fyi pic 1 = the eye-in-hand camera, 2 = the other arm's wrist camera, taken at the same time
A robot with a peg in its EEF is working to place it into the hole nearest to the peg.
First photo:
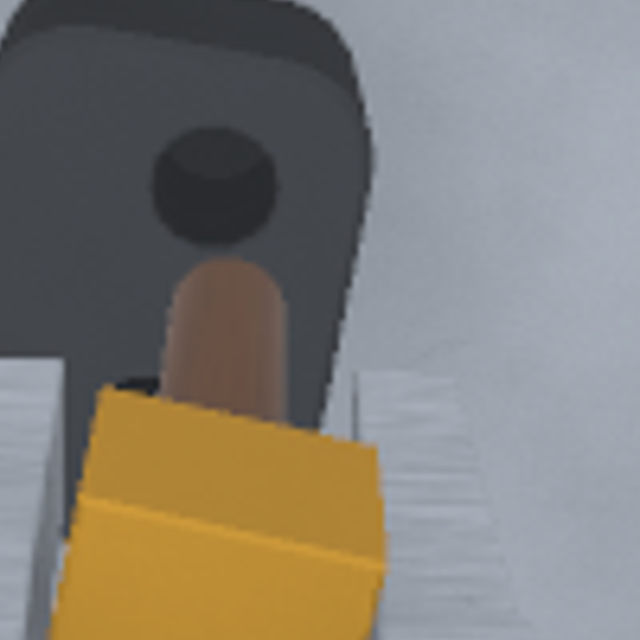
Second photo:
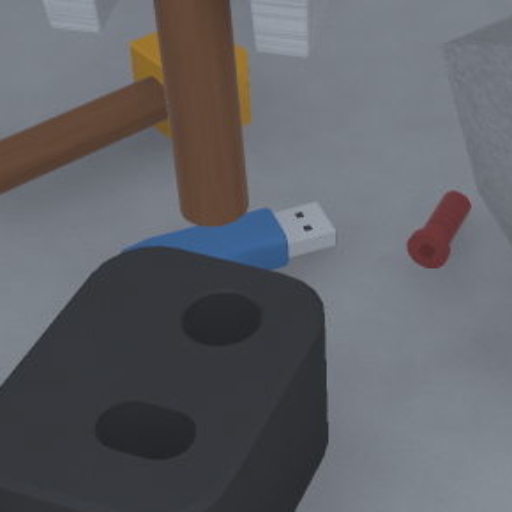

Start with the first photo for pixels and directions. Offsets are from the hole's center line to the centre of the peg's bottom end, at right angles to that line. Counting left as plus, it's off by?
-1.8 mm

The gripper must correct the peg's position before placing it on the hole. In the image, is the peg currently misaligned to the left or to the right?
To the right

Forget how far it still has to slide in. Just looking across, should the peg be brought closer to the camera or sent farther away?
closer

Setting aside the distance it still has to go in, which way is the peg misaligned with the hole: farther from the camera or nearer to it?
Farther
